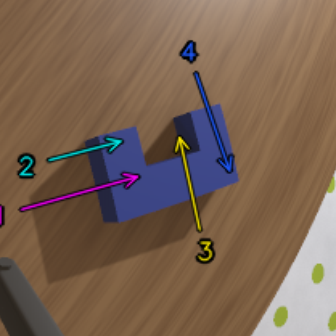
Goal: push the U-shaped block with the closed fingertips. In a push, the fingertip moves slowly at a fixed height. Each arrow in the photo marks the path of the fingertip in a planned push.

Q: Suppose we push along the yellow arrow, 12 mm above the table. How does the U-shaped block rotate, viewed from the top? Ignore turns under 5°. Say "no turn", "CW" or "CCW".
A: CCW
